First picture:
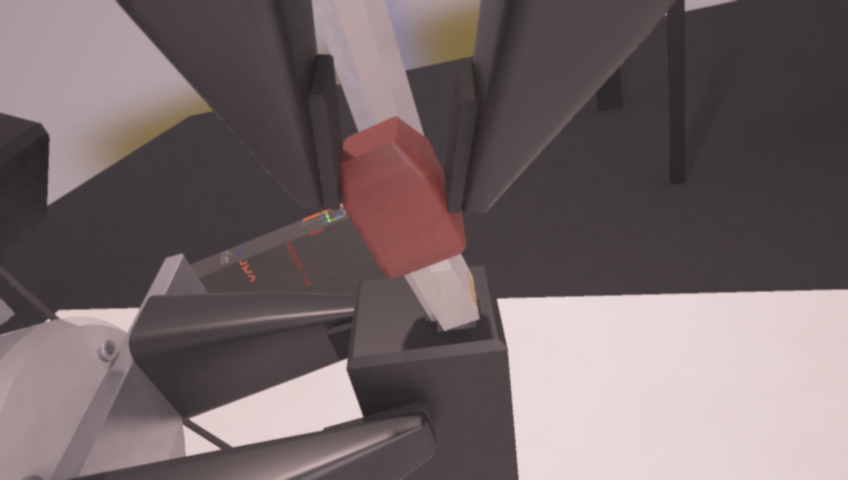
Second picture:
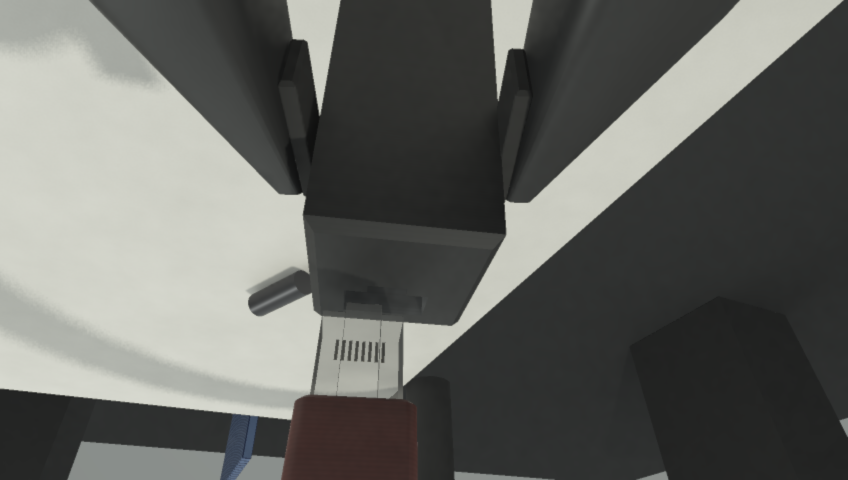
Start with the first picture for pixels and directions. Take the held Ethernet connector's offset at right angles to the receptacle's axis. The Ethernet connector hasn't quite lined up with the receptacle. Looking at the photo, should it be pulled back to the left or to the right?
It should be pulled back to the left.
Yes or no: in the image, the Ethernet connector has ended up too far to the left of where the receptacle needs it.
No
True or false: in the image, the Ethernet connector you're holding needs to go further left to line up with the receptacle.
True
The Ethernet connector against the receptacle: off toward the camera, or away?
toward the camera
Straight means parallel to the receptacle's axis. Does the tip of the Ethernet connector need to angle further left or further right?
Further left
